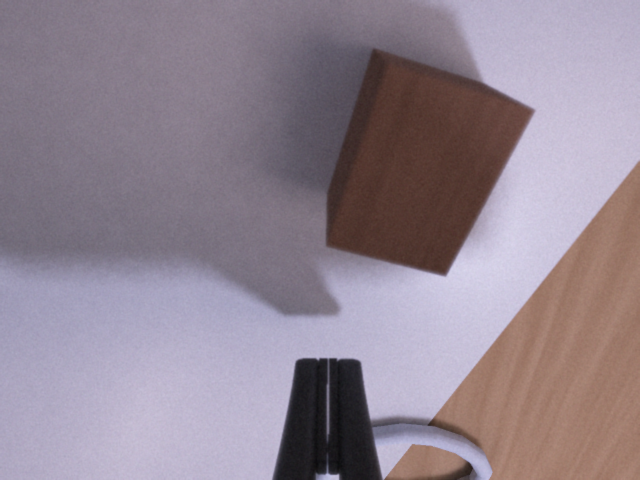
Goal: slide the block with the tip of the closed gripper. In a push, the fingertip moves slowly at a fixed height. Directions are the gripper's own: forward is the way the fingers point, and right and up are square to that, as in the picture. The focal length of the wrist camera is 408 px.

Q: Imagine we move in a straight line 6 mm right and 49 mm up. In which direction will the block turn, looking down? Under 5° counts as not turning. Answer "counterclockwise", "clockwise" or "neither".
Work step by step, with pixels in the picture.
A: The push goes from [328, 363] to [355, 201].
In the picture, it goes mostly up.
The center of mass is at [409, 160].
The push's line passes left of the center of mass.
Pushing up, left of the center of mass, turns it clockwise.
Answer: clockwise

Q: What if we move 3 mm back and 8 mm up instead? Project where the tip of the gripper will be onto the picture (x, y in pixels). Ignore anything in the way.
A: [328, 350]
